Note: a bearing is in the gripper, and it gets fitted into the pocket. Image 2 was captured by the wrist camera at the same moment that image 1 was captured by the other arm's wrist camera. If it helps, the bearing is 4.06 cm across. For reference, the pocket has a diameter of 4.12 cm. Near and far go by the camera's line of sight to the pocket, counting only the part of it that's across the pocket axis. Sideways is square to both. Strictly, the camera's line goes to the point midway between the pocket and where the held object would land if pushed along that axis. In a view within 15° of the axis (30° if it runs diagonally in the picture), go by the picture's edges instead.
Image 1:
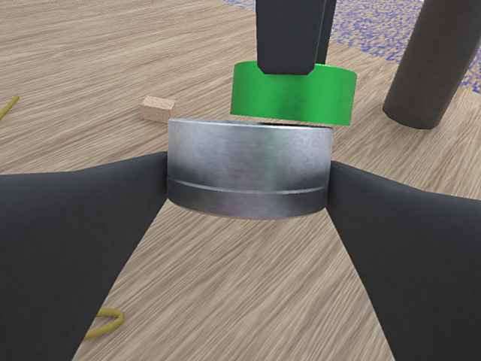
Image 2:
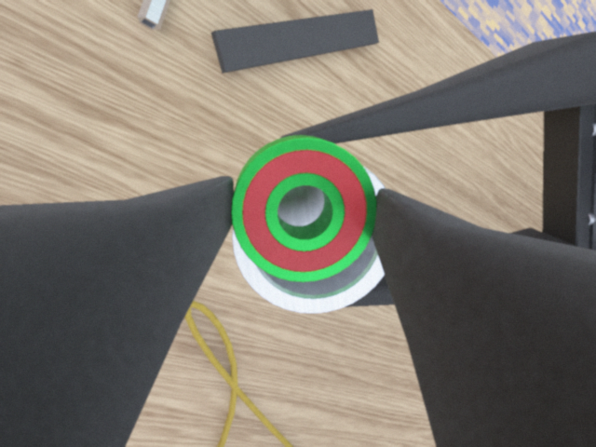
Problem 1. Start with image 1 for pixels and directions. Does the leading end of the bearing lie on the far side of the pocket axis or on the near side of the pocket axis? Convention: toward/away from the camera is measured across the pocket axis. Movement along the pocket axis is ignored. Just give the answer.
far side
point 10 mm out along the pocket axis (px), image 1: (252, 92)
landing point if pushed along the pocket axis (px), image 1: (288, 124)
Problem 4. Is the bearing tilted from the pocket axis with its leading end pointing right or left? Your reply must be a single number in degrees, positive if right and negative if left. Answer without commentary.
-2
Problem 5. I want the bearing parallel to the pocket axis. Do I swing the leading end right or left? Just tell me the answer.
right
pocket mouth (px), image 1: (250, 122)
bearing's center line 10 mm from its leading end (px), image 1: (292, 90)
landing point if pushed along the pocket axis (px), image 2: (298, 200)
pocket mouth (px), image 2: (316, 237)
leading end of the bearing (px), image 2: (299, 201)
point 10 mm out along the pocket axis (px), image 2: (321, 247)
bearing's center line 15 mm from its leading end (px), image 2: (304, 211)
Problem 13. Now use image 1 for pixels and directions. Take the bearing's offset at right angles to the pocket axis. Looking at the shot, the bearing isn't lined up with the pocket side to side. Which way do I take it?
Left
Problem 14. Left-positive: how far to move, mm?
12.8 mm
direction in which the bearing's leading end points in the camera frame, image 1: [-0.09, 0.98, 0.18]
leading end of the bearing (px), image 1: (288, 120)
